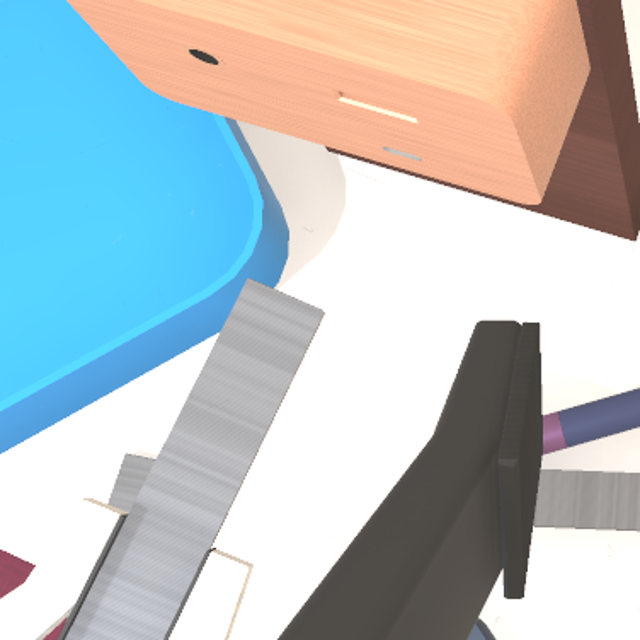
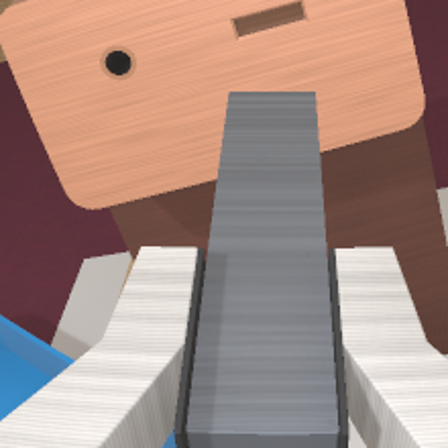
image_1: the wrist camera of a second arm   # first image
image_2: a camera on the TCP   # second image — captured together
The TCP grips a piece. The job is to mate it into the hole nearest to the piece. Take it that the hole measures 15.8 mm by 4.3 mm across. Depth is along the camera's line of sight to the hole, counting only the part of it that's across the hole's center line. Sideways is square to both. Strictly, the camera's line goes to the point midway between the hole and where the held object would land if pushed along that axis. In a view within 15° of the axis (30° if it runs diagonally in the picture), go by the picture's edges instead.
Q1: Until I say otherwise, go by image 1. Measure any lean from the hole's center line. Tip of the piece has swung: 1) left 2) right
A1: 2
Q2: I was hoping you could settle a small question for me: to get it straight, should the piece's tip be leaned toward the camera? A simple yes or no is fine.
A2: No
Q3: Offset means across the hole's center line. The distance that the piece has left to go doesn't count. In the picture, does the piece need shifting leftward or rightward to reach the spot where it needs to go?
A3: It needs shifting rightward.
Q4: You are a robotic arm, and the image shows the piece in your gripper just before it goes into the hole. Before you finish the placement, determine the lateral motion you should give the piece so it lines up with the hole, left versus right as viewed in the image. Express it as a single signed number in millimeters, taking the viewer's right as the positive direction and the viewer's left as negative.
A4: +1.1 mm
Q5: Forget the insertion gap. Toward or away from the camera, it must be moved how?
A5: Toward the camera
